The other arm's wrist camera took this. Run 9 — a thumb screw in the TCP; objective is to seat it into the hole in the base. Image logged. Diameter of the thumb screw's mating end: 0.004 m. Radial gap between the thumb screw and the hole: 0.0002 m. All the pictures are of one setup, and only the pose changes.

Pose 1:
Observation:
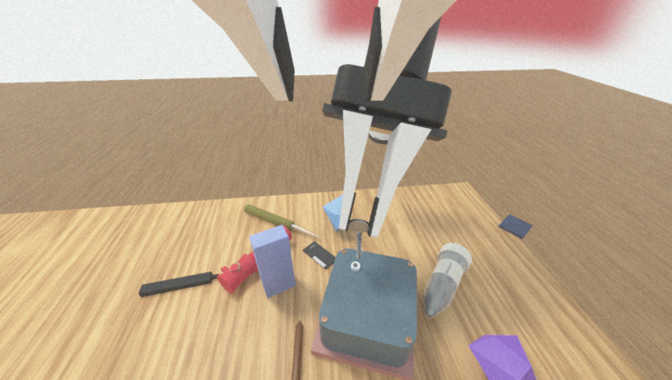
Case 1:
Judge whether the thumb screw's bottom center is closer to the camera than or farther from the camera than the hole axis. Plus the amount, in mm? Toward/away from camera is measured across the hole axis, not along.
closer, 0.8 mm

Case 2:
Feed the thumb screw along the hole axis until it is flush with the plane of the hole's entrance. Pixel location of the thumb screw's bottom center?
(358, 266)

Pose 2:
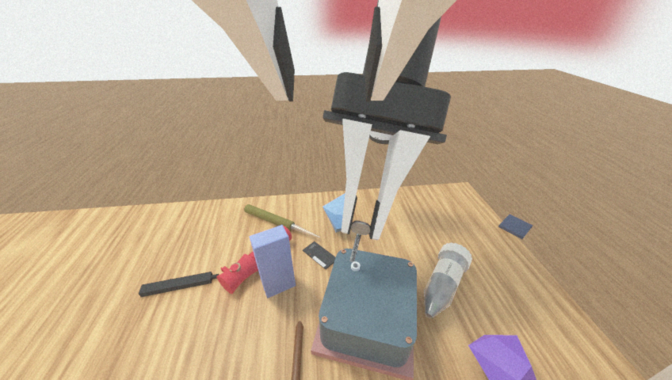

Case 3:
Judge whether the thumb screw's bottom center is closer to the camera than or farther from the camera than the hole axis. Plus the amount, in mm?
0.0 mm

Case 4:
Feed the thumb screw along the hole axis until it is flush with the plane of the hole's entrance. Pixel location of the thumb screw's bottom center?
(351, 264)

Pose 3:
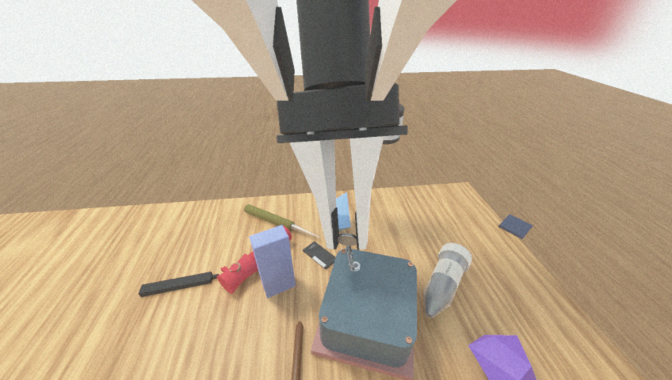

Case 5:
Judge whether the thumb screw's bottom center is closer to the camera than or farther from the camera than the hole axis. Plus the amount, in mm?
closer, 5.9 mm

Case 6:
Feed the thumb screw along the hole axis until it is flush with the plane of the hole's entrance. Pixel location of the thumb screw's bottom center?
(352, 270)

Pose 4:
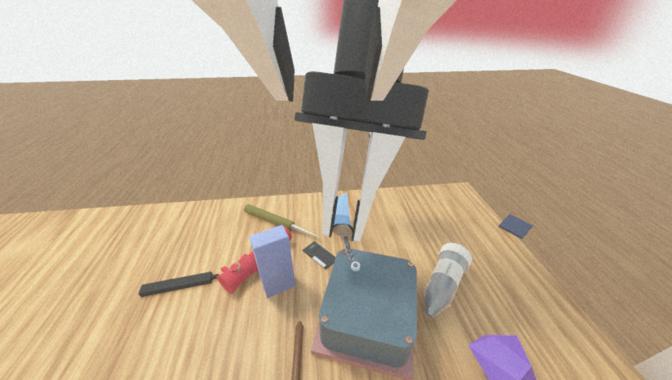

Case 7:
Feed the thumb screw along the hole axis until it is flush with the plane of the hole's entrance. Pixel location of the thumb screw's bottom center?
(351, 264)

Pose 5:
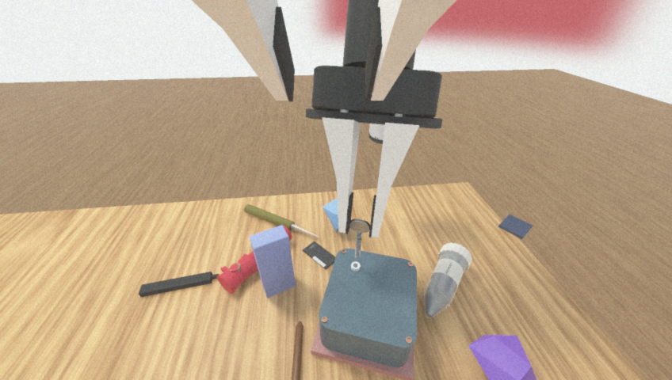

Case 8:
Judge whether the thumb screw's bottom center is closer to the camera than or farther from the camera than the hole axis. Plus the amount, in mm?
0.0 mm

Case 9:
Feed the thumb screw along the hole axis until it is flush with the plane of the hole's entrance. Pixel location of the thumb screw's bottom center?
(356, 265)

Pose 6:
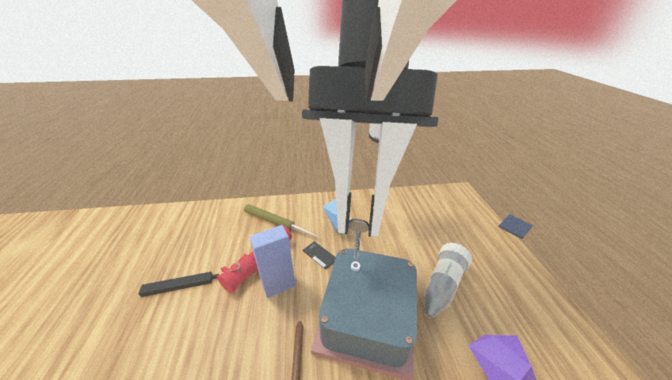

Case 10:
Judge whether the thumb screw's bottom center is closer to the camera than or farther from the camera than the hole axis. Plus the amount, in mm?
0.0 mm

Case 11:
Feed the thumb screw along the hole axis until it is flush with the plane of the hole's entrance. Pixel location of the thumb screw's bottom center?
(355, 265)

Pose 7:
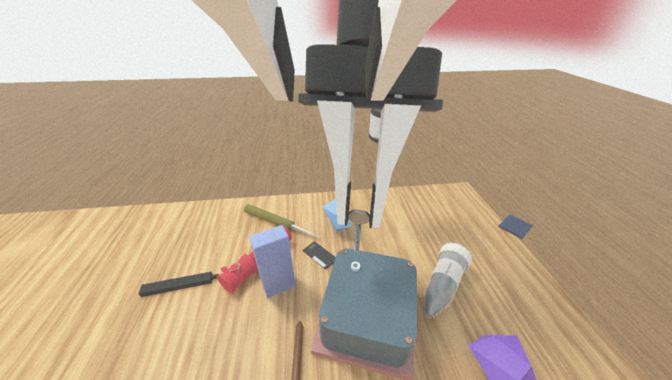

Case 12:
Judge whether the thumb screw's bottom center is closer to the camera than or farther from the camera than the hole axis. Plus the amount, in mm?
closer, 3.4 mm

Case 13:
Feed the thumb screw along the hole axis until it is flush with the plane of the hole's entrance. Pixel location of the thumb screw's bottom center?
(355, 268)

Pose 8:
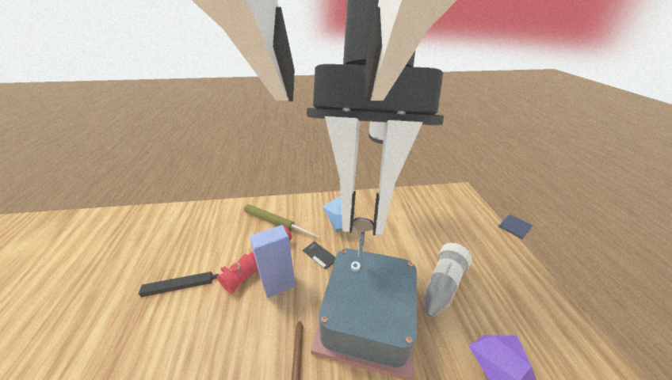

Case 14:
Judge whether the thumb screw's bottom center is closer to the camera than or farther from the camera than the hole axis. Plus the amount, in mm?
farther, 0.8 mm

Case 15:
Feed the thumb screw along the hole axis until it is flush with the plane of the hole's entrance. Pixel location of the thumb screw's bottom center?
(359, 264)
